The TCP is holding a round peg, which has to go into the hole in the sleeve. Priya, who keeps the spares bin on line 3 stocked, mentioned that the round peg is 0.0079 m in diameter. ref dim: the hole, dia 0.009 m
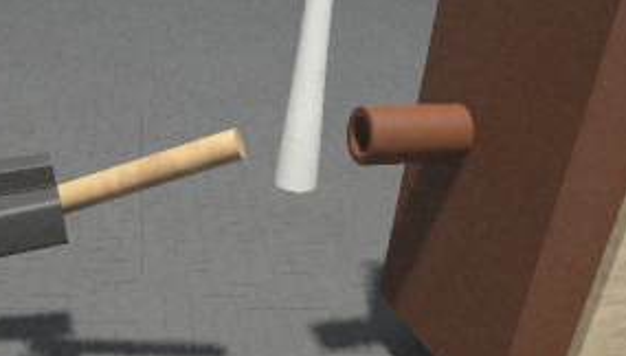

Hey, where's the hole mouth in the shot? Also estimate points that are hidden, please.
(359, 135)

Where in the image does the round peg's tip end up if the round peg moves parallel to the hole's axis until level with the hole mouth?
(361, 139)

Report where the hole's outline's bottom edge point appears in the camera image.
(359, 153)

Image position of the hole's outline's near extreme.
(367, 135)

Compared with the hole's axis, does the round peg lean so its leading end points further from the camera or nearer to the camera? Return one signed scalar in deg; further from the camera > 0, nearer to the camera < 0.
-30

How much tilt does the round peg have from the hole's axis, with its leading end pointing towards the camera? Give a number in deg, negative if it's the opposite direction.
30

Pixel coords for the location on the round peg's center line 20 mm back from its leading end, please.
(166, 166)

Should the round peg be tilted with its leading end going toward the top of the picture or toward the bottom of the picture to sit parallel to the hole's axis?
Down

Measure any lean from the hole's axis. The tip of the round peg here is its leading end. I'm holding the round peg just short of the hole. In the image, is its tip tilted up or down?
Up

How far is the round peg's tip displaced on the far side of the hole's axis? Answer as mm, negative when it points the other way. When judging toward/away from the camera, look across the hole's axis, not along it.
-1.2

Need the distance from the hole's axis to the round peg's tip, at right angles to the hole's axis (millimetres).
1.6
